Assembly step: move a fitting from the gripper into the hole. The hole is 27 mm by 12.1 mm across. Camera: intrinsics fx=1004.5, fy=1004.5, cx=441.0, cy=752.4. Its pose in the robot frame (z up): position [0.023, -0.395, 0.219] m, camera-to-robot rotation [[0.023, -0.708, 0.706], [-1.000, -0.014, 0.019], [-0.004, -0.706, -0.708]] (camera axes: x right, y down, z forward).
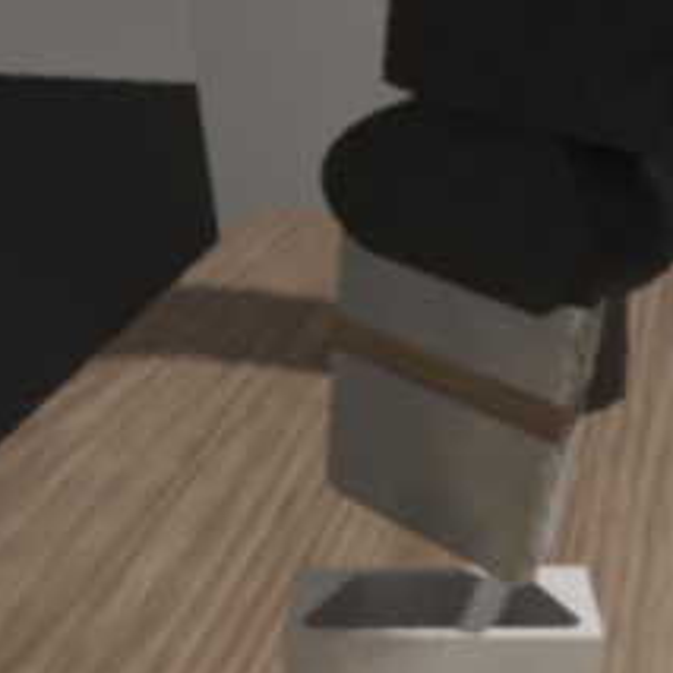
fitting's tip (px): [453, 520]
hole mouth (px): [441, 599]
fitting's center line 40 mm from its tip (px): [529, 26]
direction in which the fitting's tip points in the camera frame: [-0.13, 0.76, 0.63]
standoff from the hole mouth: 6.8 mm
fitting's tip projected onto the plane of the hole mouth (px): [452, 583]

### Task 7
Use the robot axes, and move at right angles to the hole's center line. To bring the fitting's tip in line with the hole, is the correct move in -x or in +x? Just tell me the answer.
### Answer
-x

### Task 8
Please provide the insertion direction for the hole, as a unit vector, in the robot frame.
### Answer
[-0.17, 0.00, -0.99]

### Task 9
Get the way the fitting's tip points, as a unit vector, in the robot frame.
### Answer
[-0.10, 0.13, -0.99]

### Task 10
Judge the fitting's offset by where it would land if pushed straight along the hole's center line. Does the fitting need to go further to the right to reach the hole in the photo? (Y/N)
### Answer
N

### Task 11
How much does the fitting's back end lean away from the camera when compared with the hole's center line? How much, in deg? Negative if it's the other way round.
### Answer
-4

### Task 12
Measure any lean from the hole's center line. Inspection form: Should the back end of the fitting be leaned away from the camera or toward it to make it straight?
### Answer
The back end should be leaned 4° away from the camera.

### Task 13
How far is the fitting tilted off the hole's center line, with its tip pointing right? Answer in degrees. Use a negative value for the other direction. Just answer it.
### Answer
-8

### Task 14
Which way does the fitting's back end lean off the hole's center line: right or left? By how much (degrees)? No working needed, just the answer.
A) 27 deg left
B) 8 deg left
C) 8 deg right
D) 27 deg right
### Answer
C

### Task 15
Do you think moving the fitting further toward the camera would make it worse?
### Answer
No

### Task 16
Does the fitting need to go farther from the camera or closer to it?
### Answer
Closer to the camera, by 3.6 mm.

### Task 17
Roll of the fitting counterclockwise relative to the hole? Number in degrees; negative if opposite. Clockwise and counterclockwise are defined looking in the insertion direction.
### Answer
-40

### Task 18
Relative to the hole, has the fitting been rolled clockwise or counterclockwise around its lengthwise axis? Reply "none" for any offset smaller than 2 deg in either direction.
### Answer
clockwise
